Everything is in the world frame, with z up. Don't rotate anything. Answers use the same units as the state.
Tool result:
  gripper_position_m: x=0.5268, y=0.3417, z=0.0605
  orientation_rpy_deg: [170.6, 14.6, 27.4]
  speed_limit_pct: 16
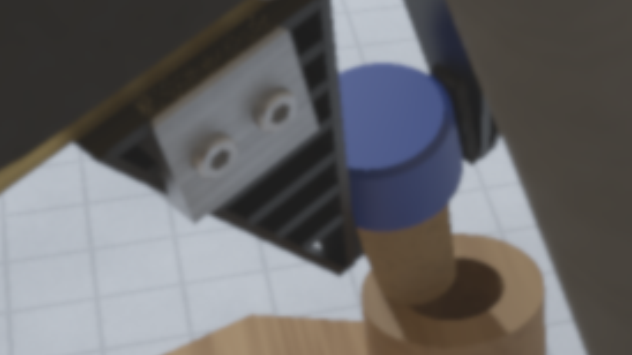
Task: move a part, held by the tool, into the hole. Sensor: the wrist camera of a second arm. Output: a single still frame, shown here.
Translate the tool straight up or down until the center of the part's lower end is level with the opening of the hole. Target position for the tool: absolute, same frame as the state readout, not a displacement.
x=0.5268, y=0.3417, z=0.0586
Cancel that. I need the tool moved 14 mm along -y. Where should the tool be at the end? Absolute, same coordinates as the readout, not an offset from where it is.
x=0.5268, y=0.3277, z=0.0605
